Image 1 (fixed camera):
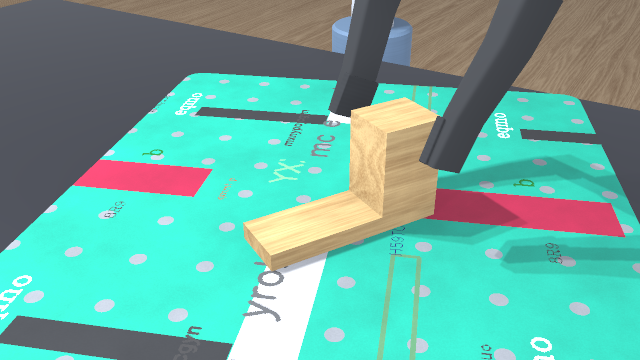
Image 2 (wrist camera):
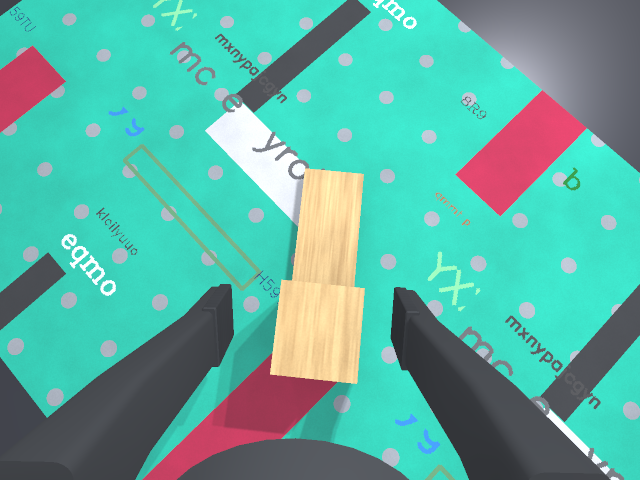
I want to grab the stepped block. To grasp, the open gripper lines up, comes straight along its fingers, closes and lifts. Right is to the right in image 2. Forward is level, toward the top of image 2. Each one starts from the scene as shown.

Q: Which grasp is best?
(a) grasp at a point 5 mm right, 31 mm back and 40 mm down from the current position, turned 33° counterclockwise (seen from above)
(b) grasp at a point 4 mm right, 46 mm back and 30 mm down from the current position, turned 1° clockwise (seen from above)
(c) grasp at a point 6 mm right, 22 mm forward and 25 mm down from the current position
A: (c)
